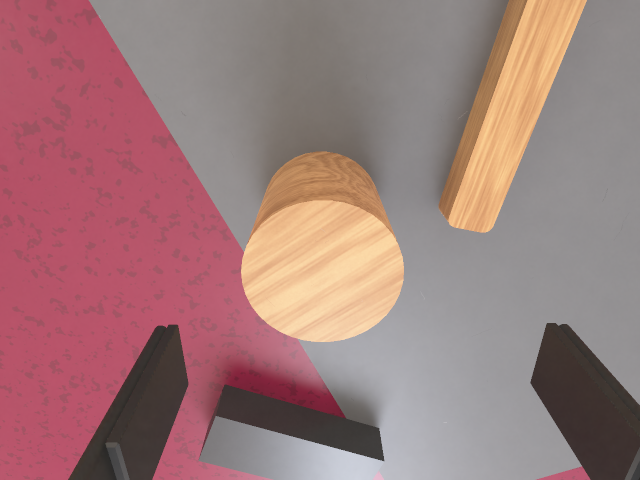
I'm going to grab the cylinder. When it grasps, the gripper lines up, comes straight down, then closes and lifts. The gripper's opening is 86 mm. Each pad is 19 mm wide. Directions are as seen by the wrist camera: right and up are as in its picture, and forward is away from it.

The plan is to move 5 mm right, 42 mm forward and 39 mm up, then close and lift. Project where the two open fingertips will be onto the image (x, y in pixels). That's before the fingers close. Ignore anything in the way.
(239, 207) and (490, 206)

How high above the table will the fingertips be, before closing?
49 mm

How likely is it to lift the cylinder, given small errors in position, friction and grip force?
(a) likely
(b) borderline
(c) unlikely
b
